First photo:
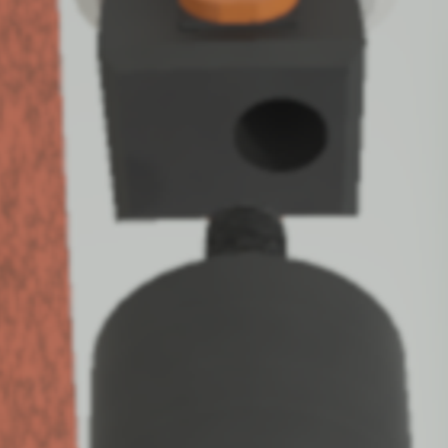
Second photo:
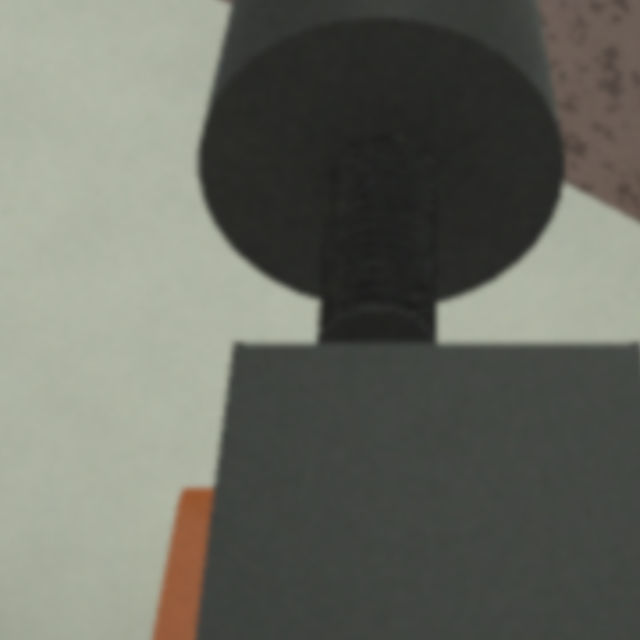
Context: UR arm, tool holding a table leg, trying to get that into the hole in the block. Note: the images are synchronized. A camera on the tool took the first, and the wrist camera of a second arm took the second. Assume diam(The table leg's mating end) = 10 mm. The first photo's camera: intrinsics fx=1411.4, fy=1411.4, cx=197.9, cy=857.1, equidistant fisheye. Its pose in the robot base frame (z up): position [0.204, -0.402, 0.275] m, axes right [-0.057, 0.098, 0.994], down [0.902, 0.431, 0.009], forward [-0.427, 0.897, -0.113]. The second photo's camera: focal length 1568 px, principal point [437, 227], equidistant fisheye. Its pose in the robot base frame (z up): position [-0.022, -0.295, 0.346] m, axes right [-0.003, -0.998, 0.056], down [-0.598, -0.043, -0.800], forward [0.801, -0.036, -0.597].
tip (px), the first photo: [245, 232]
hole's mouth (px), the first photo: [280, 135]
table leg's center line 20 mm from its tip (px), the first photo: [248, 348]
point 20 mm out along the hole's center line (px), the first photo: [287, 237]
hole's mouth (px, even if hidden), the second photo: [454, 420]
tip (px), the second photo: [377, 353]
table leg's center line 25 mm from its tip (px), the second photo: [381, 163]
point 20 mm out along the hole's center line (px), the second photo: [452, 242]
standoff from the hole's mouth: 11.6 mm
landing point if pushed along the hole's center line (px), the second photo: [372, 462]
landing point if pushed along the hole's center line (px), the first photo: [243, 175]

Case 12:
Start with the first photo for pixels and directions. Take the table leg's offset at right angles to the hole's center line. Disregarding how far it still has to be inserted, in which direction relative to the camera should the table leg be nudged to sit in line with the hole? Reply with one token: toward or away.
toward

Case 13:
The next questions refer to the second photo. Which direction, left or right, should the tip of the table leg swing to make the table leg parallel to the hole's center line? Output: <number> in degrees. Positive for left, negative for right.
+1

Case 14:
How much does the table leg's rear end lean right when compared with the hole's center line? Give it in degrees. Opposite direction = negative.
-1
